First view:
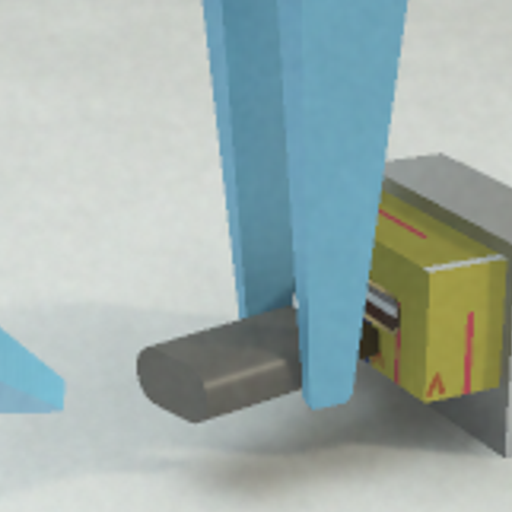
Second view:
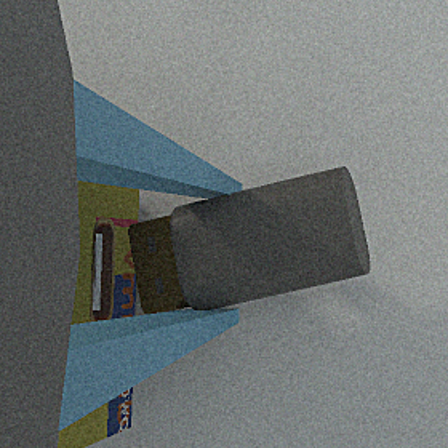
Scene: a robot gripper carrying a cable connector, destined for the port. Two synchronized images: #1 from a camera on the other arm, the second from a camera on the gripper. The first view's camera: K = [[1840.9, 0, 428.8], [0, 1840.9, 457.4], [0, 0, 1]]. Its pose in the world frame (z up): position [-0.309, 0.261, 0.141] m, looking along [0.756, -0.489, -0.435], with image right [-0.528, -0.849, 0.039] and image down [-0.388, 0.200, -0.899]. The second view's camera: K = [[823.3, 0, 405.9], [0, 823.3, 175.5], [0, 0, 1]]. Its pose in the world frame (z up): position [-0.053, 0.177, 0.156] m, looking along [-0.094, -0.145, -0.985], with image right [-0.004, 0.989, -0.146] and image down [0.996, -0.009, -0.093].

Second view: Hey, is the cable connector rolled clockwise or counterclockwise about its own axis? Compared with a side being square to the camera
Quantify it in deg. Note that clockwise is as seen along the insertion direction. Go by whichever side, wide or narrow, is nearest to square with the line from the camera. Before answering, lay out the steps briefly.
Across its leading end, its midline runs from (133, 224) to (149, 315)
Square to the camera, that would run from (131, 224) to (151, 315)
So it's rolled about 5° clockwise
So: 5 degrees clockwise
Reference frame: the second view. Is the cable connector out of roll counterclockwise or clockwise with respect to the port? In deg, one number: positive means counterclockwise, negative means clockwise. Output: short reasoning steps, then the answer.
Across its leading end, its midline runs from (133, 224) to (149, 315)
Matched to the port, that would run from (133, 224) to (149, 315)
So it's rolled about 0°
So: 0
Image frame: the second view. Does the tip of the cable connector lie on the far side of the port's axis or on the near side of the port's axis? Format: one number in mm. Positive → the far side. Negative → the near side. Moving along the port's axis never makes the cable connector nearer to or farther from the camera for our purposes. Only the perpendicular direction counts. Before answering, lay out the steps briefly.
The second view: leading end at (141, 269), port at (103, 271)
The first view: leading end at (349, 329), port at (373, 302)
Let g be the gap along the axis, d the offset away from the second view's camera, and s the offset downward in the second view
s ≈ -0.4 mm
In the second view it looks 6.2 mm out along the axis: 0.88 g + 0.48 d = 6.2
In the first view it looks 3.9 mm across the axis (down is positive): 0.9 d - 0.43 s = 3.9
Solving: g = 4.8 mm, d = 4.1 mm
So: 4.1
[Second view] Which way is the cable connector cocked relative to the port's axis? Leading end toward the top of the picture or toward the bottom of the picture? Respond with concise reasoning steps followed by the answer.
Leading end at (141, 269)
30 mm back along its center line: (305, 231)
If it were straight, that would be at (309, 271)
The difference has a component of 39.5 px toward the top of the picture
At about 5.96 px/mm, that's 39.5 / 5.96 = 6.6 mm
Its back end leans asin(6.6 / 30) = 13° that way, so its leading end points toward the bottom of the picture
So: down
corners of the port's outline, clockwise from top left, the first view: (350, 271), (398, 302), (397, 333), (349, 302)
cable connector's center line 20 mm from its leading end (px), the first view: (261, 356)
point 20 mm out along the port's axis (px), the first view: (272, 321)
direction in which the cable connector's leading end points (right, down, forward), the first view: [0.71, -0.28, 0.65]
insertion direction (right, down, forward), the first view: [0.85, -0.20, 0.49]
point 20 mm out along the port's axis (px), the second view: (215, 272)
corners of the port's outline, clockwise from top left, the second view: (96, 222), (113, 223), (109, 319), (92, 322)
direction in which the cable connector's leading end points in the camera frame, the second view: [-0.96, 0.23, 0.13]
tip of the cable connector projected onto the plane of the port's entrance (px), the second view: (115, 269)
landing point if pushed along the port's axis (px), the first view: (373, 324)
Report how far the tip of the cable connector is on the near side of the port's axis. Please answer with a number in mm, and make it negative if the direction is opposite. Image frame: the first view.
-1.4
